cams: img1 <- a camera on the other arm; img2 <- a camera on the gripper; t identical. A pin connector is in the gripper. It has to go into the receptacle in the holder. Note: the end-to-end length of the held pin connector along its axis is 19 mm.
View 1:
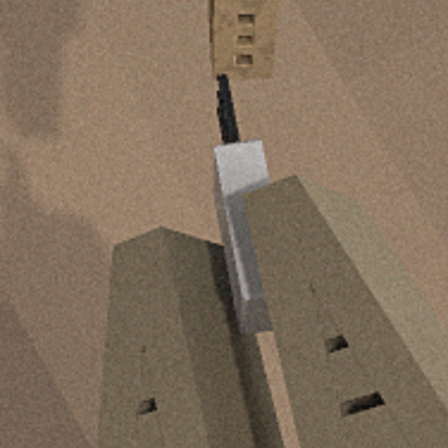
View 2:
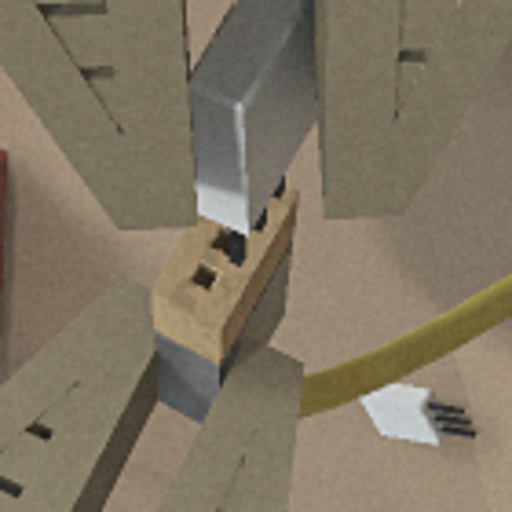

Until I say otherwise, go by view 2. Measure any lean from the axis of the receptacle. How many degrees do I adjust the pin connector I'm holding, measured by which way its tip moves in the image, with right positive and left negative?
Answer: -3.1°
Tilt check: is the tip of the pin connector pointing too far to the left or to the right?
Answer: right
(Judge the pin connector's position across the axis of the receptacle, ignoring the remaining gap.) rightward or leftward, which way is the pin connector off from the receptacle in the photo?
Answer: rightward
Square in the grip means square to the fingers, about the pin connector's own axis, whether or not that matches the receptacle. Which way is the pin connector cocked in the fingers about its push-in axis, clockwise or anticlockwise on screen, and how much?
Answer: clockwise, 30.7°
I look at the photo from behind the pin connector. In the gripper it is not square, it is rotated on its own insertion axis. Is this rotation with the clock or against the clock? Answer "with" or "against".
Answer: with
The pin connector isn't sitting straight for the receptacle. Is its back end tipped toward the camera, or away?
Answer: Away
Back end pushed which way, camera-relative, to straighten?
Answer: Toward the camera.
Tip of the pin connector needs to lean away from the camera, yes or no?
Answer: Yes
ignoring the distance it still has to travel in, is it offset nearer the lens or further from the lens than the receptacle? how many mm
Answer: nearer the lens, 0.7 mm
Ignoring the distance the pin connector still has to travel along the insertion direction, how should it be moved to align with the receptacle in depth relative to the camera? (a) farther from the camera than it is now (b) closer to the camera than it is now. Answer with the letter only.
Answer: a
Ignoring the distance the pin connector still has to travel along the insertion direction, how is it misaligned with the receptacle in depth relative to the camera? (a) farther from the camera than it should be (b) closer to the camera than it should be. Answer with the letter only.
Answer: b
